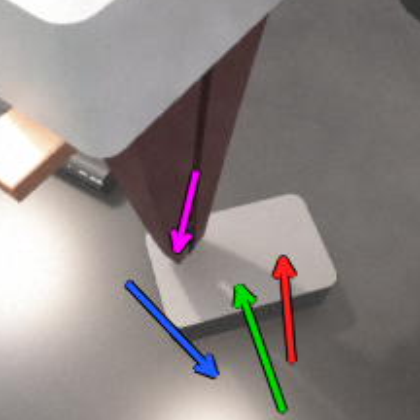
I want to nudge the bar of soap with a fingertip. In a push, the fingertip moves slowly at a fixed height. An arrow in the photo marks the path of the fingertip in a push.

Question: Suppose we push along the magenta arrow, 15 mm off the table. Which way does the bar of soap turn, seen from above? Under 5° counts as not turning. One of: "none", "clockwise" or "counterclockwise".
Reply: counterclockwise
